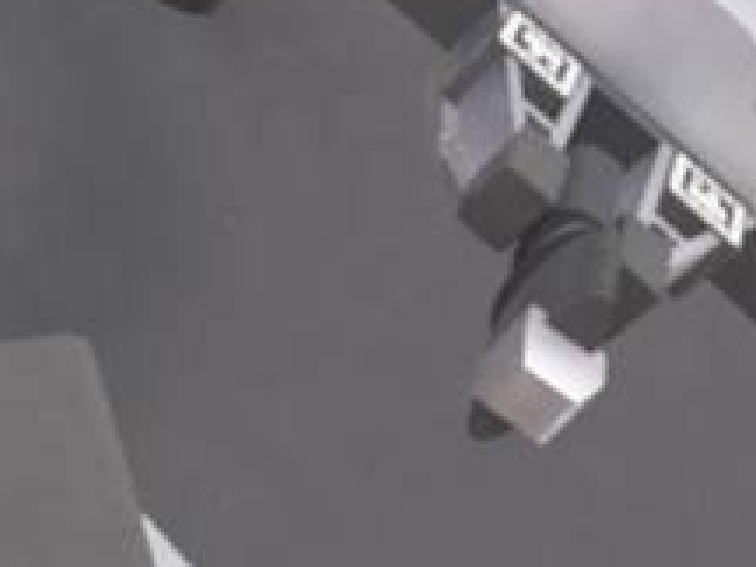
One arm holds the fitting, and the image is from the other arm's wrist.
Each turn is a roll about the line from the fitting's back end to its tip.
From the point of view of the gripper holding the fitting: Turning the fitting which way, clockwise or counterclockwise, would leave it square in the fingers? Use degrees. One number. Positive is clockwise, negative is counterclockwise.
-6

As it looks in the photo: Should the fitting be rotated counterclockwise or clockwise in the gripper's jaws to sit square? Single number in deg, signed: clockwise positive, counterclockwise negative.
6

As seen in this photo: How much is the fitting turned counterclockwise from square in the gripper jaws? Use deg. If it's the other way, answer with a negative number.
6
